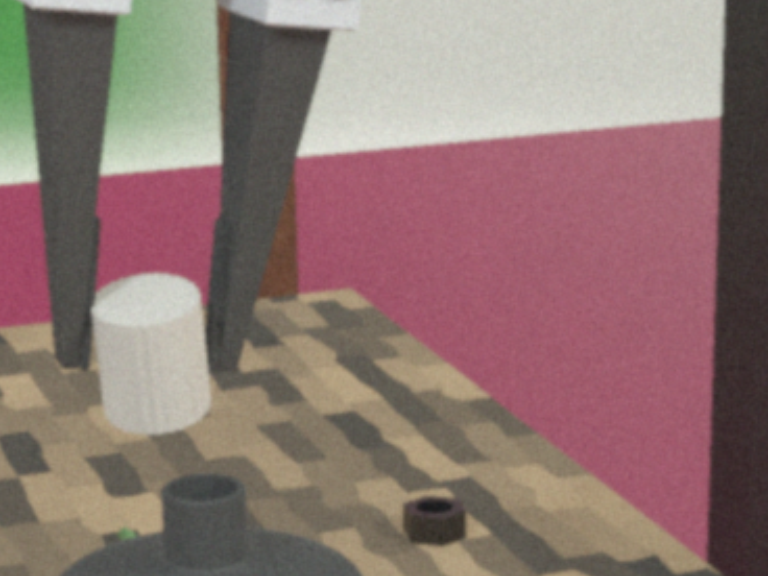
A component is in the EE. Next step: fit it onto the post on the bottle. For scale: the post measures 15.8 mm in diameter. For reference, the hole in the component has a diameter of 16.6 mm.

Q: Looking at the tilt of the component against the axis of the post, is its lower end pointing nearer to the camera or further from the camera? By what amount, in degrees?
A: Further, 12.3°
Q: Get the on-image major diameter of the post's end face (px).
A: 85 px
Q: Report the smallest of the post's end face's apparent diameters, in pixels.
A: 30 px
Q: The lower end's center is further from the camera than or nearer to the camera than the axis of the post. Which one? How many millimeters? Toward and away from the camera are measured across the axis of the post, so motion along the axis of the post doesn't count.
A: Further, 11.3 mm
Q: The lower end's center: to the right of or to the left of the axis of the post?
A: Left
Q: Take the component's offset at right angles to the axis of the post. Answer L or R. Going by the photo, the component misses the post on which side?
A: L
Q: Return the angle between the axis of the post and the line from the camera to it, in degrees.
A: 69.2°
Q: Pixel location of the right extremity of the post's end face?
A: (245, 485)
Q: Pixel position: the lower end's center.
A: (157, 406)
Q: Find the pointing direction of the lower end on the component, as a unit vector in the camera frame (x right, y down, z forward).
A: [0.07, 0.86, 0.50]
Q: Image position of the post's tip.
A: (203, 487)
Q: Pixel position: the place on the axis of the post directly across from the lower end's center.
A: (200, 423)
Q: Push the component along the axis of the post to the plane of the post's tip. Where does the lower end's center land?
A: (160, 468)
